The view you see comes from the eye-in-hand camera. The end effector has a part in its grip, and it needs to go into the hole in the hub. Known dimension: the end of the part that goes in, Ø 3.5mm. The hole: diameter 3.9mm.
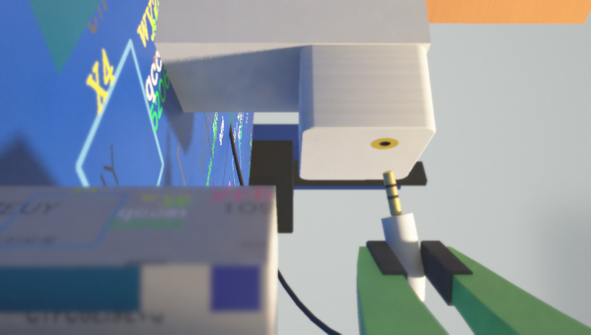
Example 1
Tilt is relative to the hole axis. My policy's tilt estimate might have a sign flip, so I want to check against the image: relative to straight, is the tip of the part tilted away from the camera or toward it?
The tip is tilted toward the camera.

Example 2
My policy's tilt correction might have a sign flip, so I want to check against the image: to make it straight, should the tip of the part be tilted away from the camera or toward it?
The tip should be tilted away from the camera.

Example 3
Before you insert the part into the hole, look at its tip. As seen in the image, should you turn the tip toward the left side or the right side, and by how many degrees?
The right side, 6.6 degrees

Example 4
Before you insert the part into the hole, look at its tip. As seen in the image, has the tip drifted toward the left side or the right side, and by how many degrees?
The left side, 6.6 degrees
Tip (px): (387, 171)
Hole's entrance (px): (384, 143)
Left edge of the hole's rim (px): (378, 144)
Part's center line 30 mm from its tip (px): (406, 267)
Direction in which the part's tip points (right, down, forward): [-0.18, -0.98, 0.10]
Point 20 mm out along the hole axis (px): (389, 203)
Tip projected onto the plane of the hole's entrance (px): (385, 142)
